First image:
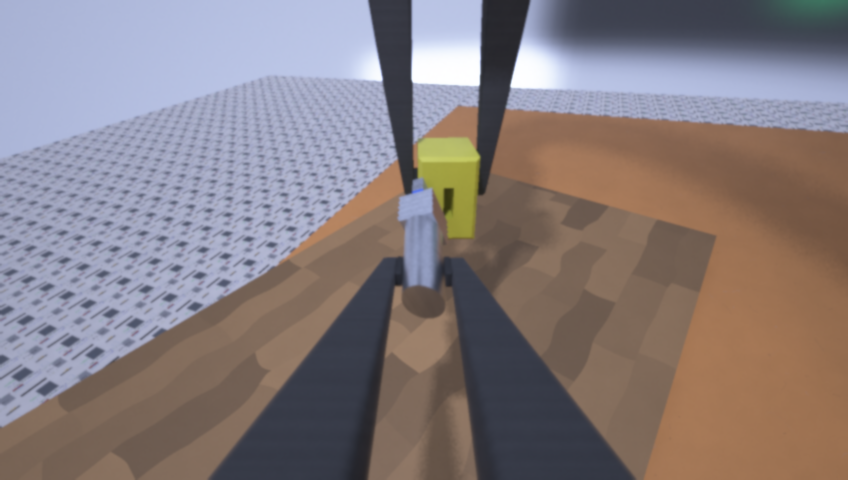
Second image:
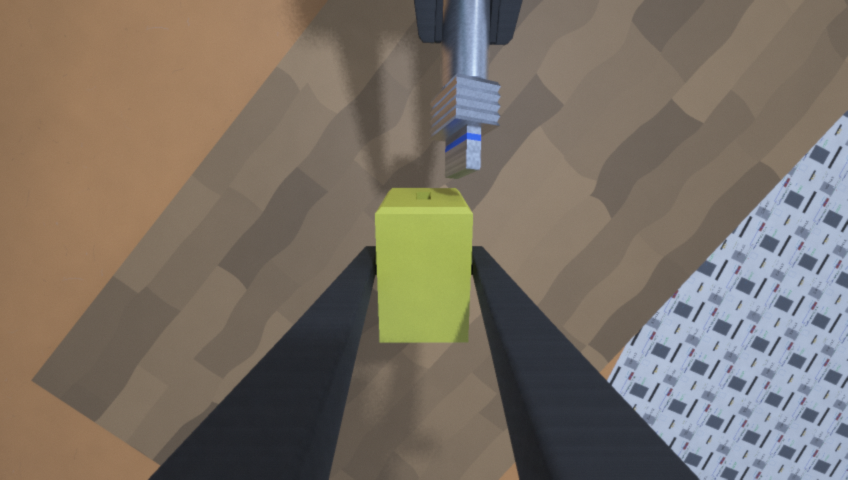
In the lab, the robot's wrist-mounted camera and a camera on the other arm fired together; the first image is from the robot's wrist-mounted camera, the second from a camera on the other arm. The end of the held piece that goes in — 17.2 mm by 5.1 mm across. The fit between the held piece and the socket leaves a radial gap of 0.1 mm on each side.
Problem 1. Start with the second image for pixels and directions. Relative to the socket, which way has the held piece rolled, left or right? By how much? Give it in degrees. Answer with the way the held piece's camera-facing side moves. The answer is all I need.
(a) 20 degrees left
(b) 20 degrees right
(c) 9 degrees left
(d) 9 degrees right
b
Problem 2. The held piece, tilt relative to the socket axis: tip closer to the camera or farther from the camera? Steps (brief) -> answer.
If it were straight, the held piece would be seen about 84° from end-on
It's seen about 103° from end-on
Its rear end leans 103 - 84 = 19° farther from the camera, so its tip points closer to the camera
Answer: Closer
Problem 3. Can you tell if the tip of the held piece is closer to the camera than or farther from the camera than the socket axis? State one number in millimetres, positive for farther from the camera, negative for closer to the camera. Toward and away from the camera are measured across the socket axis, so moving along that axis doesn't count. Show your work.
The second image: tip at (461,174), socket at (423,195)
The first image: tip at (424,191), socket at (448,203)
Let g be the gap along the axis, d the offset away from the second image's camera, and s the offset to the right in the second image
s ≈ 13.6 mm
In the second image it looks 7.4 mm out along the axis: 0.99 g + 0.16 d - 0.01 s = 7.4
In the first image it looks -8.7 mm out along the axis: 0.38 g + 0.89 d - 0.26 s = -8.7
Solving: g = 9.2 mm, d = -9.7 mm
Answer: -9.7
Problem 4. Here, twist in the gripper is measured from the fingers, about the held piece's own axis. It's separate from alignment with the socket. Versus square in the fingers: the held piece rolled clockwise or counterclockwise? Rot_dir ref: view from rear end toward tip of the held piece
Counterclockwise
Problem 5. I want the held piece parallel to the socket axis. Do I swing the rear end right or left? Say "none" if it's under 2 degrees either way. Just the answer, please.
none
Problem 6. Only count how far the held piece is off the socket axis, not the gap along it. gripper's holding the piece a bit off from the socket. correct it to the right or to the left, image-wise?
to the left
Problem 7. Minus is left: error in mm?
13.6 mm
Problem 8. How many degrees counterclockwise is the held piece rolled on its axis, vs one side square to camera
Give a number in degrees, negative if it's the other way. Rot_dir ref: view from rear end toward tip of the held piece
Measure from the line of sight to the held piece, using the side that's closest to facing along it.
+26
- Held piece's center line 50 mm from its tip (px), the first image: (423,269)
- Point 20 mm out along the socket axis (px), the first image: (451,219)
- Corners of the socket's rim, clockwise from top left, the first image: (443,188), (454,187), (452,218), (442,218)
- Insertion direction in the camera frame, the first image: [-0.02, -0.46, 0.89]
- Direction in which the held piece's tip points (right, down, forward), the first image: [0.00, -0.72, 0.69]
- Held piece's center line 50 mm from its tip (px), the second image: (464,33)
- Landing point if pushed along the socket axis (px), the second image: (460,200)
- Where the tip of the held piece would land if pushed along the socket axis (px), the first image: (423,185)
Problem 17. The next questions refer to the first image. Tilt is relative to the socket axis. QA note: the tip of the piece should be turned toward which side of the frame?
Left
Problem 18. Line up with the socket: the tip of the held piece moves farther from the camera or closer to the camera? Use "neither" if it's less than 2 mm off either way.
Farther
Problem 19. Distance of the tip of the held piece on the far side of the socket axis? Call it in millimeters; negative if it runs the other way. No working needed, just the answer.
-12.3
